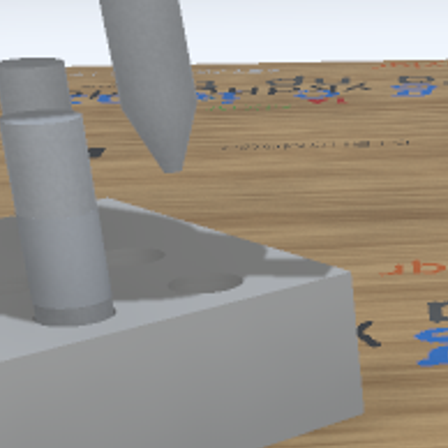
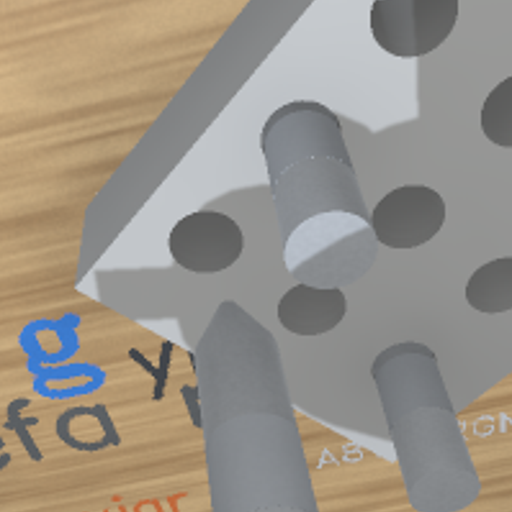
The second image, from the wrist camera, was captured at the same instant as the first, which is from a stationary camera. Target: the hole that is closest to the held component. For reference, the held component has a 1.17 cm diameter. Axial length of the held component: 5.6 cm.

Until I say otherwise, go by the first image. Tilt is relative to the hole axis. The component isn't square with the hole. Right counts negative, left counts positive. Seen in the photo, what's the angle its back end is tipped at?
3°
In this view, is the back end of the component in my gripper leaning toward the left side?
Yes
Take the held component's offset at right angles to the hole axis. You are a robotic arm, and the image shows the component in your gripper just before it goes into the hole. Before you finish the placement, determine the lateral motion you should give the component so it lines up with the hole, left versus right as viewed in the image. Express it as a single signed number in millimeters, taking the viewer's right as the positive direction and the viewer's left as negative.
+3 mm
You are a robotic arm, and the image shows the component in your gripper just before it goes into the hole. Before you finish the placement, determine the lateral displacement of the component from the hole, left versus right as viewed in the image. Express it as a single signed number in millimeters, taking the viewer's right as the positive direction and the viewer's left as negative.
-3 mm
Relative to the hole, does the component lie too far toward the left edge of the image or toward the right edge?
It lies too far toward the left edge.
